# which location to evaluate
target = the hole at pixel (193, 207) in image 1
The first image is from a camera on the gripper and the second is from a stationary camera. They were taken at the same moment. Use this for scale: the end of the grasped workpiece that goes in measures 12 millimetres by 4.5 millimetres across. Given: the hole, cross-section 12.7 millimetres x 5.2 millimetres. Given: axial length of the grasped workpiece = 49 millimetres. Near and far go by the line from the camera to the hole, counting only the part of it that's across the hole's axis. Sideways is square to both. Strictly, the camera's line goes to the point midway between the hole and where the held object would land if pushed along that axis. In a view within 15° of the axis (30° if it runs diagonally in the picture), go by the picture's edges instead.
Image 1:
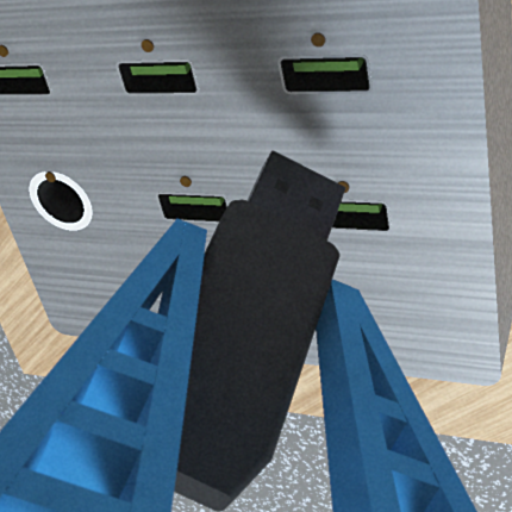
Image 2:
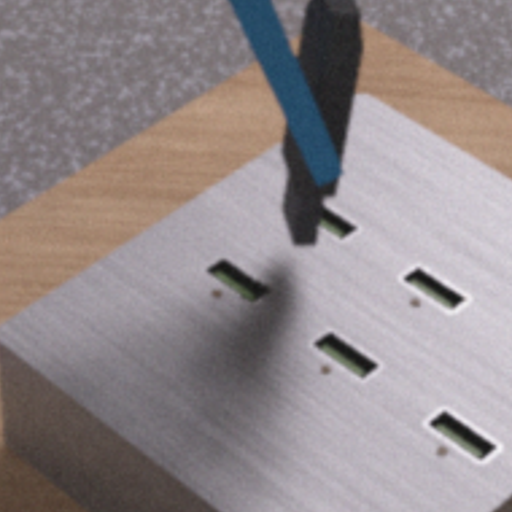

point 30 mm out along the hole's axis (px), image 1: (108, 326)
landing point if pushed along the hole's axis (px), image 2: (297, 255)

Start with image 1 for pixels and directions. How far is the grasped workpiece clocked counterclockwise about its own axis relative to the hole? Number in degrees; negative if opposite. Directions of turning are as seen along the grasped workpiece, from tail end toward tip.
-36

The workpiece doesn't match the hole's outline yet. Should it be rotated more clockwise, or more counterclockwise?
It should be rotated more counterclockwise.

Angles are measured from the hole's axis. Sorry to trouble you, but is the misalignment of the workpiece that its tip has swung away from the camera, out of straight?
No

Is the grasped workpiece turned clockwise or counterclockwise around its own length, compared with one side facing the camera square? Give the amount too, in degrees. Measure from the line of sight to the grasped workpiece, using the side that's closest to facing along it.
clockwise, 7 degrees
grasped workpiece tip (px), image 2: (298, 228)
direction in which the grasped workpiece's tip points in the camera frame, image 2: [-0.14, 0.85, 0.50]

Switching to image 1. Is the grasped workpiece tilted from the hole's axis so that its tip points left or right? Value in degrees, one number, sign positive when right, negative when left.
-7

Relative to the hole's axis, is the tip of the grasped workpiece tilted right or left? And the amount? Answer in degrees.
left, 7 degrees

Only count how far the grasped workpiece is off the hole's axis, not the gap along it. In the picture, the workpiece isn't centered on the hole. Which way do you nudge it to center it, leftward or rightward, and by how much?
Leftward, 11.7 mm

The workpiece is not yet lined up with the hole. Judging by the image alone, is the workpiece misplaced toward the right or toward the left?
Toward the right

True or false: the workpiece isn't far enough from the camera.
True
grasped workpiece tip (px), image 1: (304, 176)
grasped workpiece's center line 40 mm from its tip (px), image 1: (209, 411)
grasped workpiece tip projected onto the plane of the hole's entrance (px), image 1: (318, 152)
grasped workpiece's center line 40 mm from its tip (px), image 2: (331, 43)
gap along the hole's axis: 6.9 mm
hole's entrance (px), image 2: (434, 288)
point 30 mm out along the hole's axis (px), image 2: (446, 165)
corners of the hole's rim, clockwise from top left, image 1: (157, 193), (224, 196), (231, 222), (164, 218)
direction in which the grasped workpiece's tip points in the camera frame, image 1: [0.30, -0.70, 0.64]
